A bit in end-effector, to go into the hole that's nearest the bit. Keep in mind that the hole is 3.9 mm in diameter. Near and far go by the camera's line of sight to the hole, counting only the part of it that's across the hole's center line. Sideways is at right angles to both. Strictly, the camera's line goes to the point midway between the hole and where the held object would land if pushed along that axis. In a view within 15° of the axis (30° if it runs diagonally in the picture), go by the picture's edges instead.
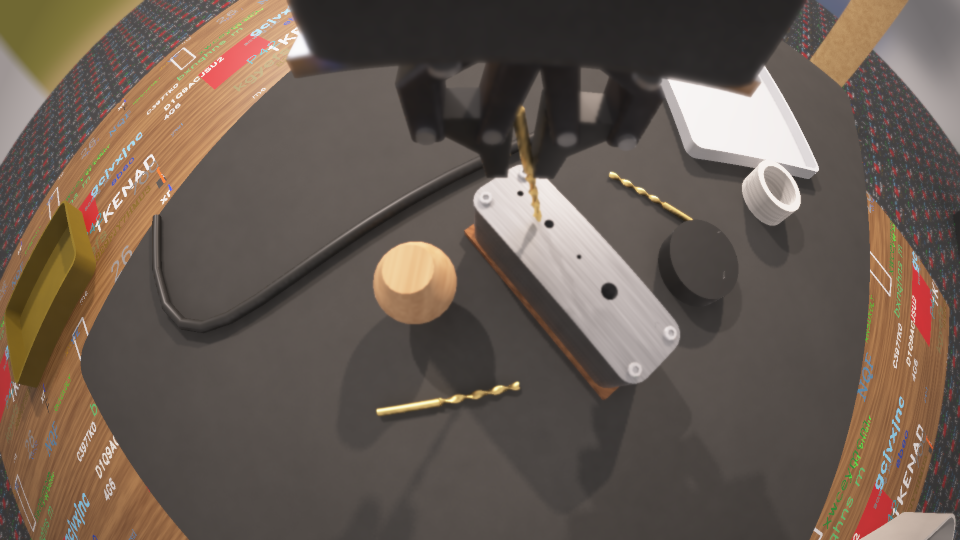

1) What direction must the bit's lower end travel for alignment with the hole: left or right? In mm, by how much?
right, 4.7 mm

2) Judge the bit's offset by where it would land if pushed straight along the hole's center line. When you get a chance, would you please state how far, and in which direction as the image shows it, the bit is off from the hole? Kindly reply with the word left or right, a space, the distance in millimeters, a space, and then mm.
left 4.7 mm

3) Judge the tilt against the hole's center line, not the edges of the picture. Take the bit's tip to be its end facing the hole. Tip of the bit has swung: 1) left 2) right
2

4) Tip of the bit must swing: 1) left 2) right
1

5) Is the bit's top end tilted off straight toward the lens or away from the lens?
Toward the lens, 6 degrees.

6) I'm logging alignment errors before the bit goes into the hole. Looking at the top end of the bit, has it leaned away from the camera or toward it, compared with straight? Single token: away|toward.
toward

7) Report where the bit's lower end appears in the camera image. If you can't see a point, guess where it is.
(537, 218)

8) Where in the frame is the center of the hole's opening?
(549, 223)

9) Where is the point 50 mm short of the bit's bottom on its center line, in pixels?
(522, 134)

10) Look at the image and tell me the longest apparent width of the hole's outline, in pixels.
10 px

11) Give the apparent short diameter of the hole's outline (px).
9 px

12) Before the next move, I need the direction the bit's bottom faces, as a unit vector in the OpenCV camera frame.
[0.21, 0.31, 0.93]

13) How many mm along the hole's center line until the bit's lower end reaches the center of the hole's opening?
1.7 mm

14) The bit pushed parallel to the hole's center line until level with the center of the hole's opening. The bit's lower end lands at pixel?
(537, 220)

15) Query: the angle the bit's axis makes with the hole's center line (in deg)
13°

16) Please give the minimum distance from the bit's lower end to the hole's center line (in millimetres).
4.7 mm
